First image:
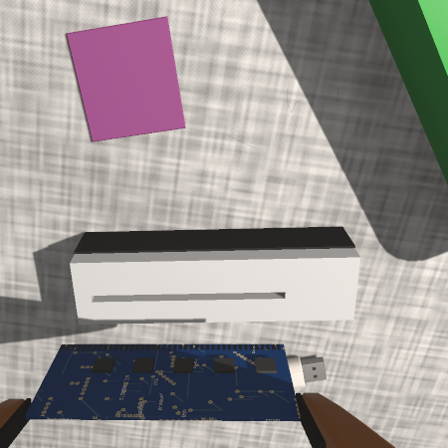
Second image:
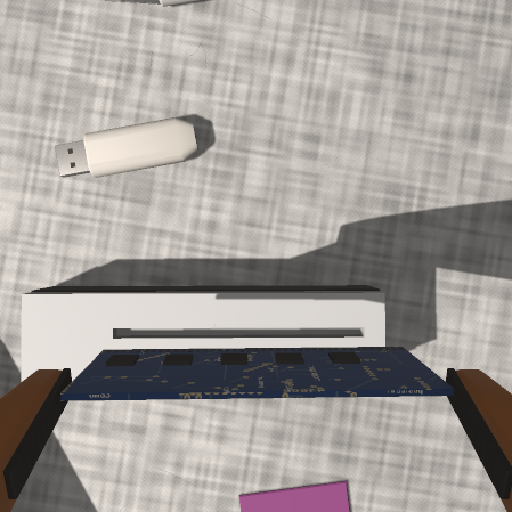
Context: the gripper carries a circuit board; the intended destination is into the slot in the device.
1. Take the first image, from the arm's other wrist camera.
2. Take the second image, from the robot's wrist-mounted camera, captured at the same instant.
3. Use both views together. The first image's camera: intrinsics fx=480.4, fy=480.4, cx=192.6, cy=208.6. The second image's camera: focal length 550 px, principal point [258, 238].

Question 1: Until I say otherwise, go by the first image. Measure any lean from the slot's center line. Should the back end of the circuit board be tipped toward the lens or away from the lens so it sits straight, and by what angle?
Away from the lens, 4°
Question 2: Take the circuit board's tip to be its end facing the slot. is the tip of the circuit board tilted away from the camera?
yes
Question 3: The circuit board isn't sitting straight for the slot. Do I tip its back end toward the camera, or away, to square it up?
Away
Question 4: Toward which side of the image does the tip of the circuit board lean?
Right
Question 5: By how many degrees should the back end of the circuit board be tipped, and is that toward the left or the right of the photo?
2°, toward the right.
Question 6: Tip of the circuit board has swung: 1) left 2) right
2
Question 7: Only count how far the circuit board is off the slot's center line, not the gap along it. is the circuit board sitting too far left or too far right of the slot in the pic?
too far left
